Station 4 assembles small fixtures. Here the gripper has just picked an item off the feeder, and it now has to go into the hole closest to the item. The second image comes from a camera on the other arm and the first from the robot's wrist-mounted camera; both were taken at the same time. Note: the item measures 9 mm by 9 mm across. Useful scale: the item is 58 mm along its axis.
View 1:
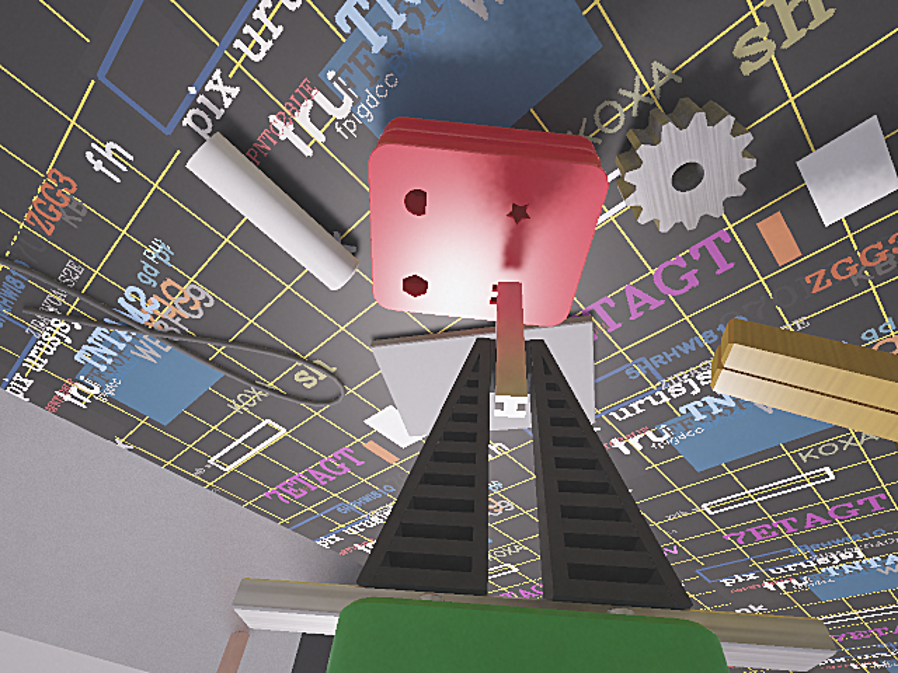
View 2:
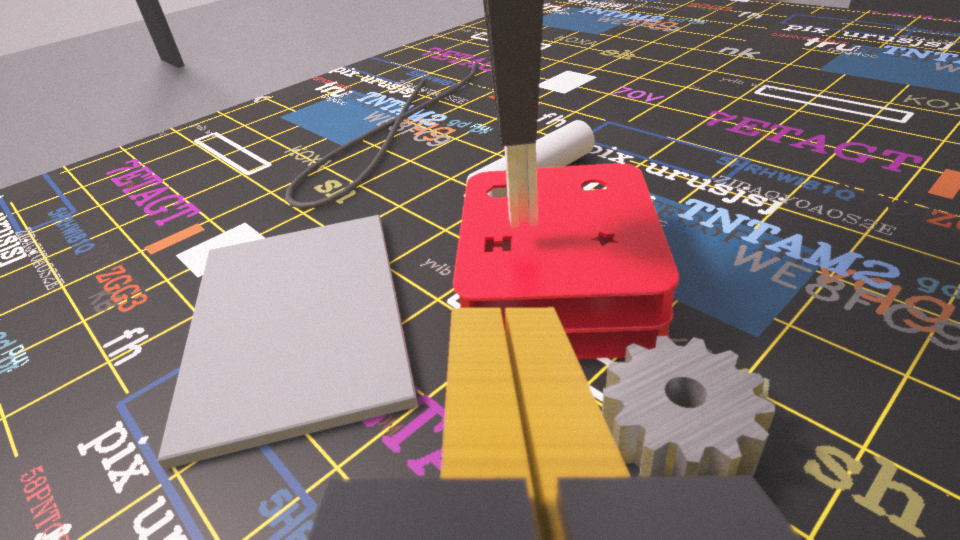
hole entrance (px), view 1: x=503, y=295
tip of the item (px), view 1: x=508, y=291
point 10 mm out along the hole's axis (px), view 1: x=503, y=310
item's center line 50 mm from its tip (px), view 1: x=510, y=386
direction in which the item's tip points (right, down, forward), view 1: [0.09, -0.65, 0.75]
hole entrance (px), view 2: x=498, y=243
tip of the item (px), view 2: x=523, y=219
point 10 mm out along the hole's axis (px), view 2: x=496, y=219
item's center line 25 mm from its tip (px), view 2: x=520, y=151
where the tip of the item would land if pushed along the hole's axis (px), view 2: x=524, y=243
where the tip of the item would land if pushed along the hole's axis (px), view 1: x=508, y=277
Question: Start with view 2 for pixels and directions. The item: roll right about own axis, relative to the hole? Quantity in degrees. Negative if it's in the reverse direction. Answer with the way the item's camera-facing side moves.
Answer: +6
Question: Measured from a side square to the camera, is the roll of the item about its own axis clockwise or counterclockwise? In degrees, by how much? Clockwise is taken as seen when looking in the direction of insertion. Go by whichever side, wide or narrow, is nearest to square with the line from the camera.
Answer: counterclockwise, 5°
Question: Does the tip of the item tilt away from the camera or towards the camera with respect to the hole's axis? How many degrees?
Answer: towards, 1°
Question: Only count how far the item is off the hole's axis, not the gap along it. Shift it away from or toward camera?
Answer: Away
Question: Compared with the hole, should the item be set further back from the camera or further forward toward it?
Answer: Further back
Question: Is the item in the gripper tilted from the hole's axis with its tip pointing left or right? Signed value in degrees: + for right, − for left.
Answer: 0
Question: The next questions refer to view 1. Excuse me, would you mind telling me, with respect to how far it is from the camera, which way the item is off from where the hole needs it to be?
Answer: Too near the camera
